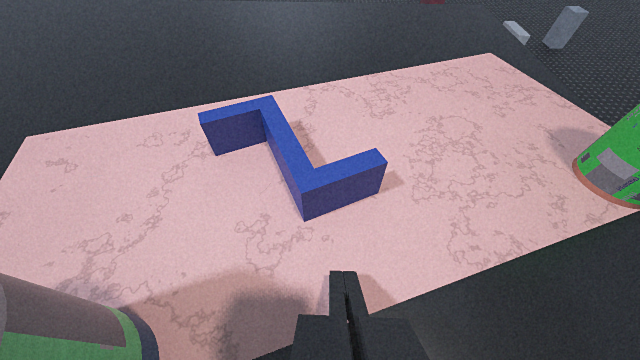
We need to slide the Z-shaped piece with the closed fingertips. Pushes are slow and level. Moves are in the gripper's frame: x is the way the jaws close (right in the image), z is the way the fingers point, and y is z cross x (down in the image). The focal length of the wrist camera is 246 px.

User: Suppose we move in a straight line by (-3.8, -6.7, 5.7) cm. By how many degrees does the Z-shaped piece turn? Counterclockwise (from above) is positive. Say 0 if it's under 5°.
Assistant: 0

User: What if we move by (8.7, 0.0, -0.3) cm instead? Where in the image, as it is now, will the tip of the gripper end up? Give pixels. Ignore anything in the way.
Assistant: (515, 292)

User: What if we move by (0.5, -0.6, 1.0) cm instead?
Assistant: (350, 263)
